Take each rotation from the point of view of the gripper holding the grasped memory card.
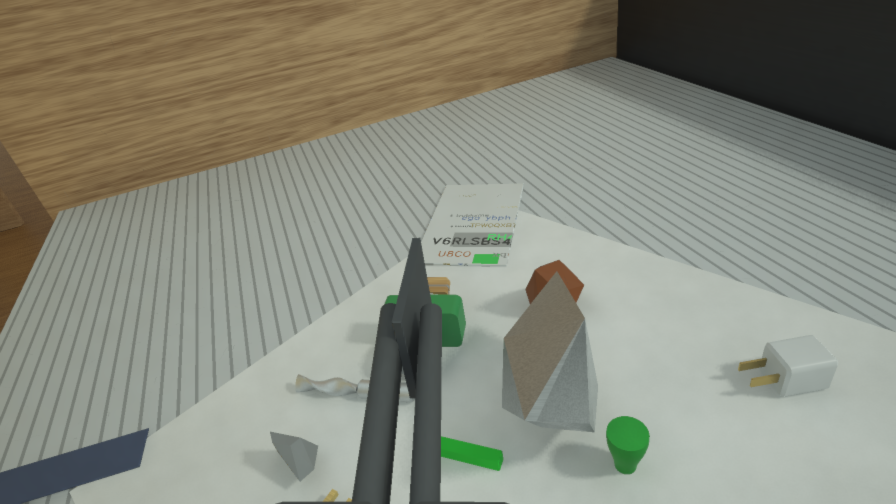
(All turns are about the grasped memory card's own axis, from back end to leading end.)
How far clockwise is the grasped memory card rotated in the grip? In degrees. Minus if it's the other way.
-7
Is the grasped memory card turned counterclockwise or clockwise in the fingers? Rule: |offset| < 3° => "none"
Counterclockwise
